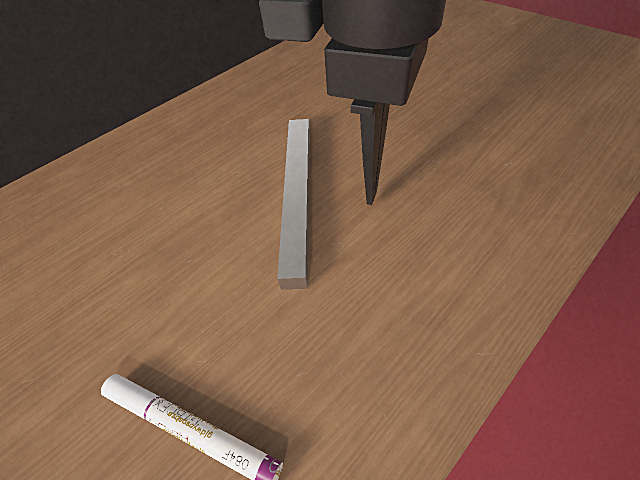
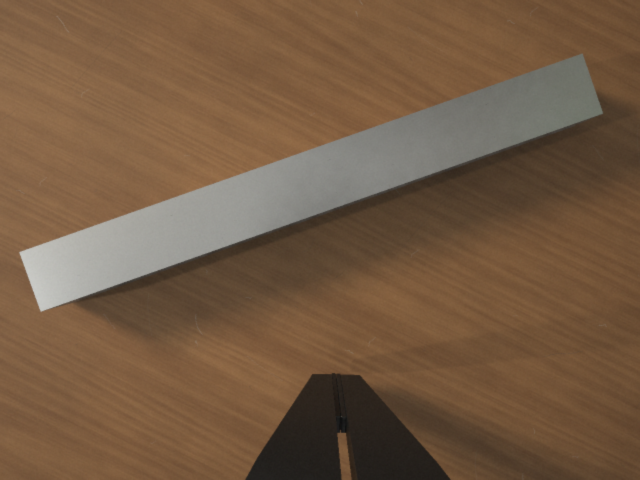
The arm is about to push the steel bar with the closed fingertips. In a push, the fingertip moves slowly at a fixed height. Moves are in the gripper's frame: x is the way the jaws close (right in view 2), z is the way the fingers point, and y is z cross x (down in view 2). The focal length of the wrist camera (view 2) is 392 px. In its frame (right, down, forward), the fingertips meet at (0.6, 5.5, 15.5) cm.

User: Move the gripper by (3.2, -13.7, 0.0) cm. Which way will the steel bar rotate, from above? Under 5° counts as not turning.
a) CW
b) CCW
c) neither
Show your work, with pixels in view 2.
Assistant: The push goes from (335, 379) to (426, 33).
In view 2, it goes mostly up.
The center of mass is at (311, 186).
The push's line passes right of the center of mass.
Pushing up, right of the center of mass, turns it counterclockwise.
Answer: b

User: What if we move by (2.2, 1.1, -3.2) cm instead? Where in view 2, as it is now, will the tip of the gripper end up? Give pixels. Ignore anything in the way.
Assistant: (408, 454)
